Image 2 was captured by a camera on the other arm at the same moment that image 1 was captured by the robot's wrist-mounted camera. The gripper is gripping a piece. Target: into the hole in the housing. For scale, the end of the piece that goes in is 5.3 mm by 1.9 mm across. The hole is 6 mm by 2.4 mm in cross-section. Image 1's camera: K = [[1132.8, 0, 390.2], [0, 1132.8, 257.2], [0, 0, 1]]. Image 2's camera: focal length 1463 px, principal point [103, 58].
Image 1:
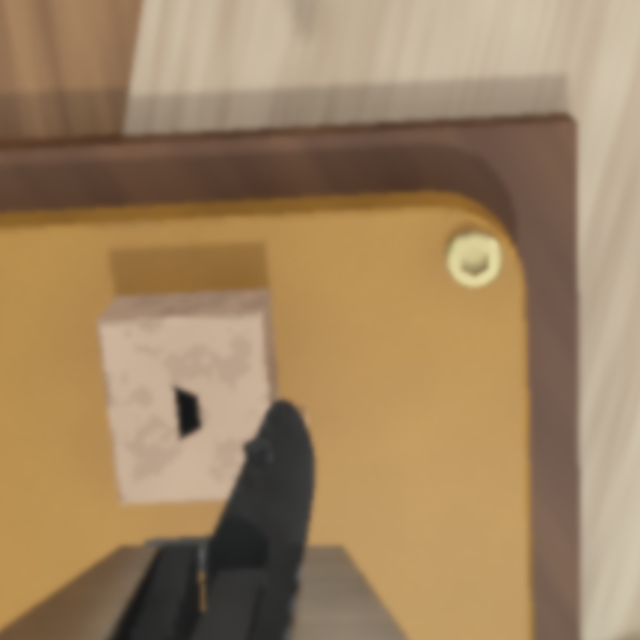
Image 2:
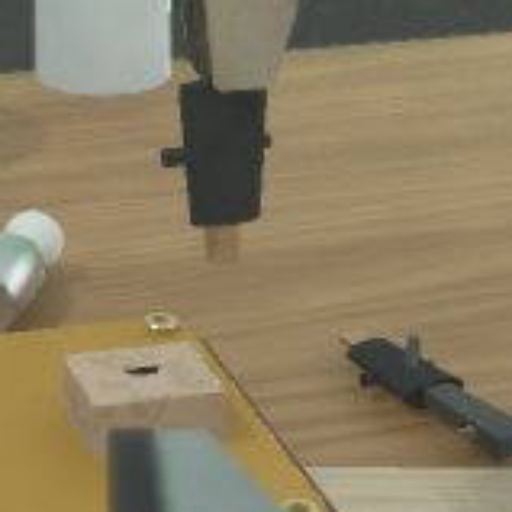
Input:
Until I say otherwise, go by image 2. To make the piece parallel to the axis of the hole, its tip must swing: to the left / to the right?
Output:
Left

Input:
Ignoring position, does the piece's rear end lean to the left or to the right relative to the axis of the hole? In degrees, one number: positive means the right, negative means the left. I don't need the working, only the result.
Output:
-2

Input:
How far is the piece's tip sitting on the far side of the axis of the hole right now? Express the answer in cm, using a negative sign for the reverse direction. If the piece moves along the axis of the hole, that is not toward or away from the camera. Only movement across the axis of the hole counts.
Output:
-1.02

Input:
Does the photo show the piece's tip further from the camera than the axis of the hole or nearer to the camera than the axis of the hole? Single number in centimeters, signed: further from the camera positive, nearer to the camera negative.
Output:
-1.02

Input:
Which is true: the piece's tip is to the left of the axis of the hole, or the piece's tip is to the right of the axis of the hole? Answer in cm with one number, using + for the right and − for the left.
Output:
1.13
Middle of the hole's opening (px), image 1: [188, 412]
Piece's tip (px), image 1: [297, 425]
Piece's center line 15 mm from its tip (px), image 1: [271, 522]
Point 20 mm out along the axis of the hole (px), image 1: [146, 507]
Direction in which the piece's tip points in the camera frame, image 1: [0.04, -0.29, 0.96]
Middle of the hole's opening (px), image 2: [143, 370]
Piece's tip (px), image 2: [226, 262]
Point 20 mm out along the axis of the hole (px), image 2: [145, 243]
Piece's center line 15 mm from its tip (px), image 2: [224, 156]
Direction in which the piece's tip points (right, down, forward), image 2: [0.03, 0.97, 0.23]
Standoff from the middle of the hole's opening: 2.17 cm
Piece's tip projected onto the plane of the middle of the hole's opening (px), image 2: [221, 407]
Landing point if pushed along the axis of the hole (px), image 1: [315, 337]
